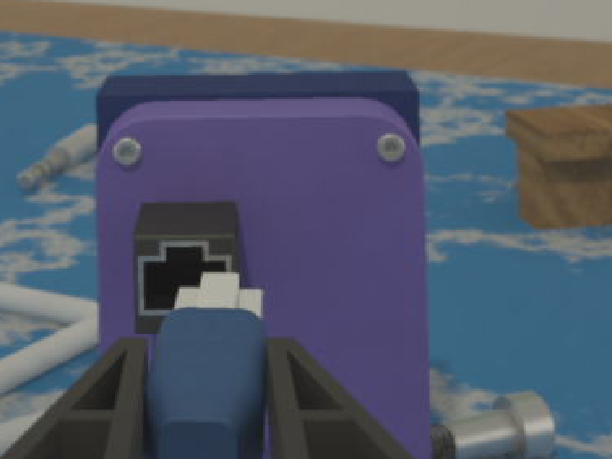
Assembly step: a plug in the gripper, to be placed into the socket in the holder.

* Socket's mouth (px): (185, 285)
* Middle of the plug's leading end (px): (220, 311)
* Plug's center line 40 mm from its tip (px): (198, 452)
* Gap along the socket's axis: 10 mm
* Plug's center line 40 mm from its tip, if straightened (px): (213, 449)
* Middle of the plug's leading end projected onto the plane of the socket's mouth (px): (222, 286)
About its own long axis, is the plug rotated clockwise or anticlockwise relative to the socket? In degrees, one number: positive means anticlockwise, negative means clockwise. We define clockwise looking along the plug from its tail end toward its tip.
-1.3
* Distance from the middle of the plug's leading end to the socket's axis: 6 mm
